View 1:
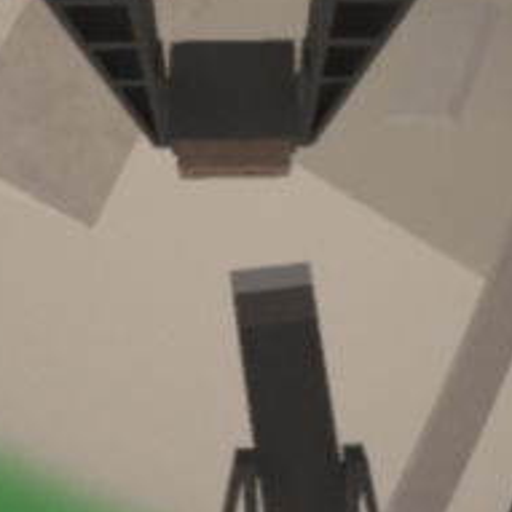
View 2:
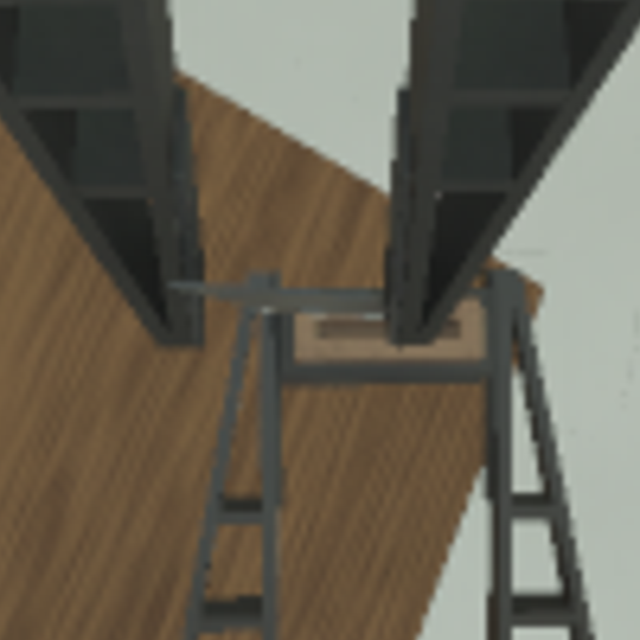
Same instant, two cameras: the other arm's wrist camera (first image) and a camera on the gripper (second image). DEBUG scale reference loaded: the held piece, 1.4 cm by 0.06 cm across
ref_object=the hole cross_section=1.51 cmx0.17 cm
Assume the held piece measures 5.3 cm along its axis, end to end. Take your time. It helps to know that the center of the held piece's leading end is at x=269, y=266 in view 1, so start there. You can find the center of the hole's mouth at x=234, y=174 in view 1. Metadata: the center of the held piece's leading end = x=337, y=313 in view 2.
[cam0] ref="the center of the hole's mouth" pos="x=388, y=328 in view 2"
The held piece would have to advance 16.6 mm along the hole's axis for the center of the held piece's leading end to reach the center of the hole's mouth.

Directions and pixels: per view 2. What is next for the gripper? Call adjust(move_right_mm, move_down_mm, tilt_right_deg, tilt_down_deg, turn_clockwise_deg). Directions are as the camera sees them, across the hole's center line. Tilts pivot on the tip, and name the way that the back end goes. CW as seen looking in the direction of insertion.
adjust(5.7, 0.0, 6, -3, -4)
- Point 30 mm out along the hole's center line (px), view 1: x=238, y=344
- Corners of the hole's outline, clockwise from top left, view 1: x=191, y=173, x=277, y=172, x=277, y=174, x=192, y=176
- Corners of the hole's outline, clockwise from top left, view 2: x=316, y=320, x=460, y=319, x=460, y=335, x=316, y=337
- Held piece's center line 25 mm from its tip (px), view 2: x=311, y=304
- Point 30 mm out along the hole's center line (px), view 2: x=404, y=300
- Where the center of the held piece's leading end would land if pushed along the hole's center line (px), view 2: x=334, y=327
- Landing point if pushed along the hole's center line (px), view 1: x=266, y=173
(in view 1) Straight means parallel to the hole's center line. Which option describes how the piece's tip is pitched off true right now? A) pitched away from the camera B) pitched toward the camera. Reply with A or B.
A
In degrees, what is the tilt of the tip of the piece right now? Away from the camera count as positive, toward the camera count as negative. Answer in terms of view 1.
+3°
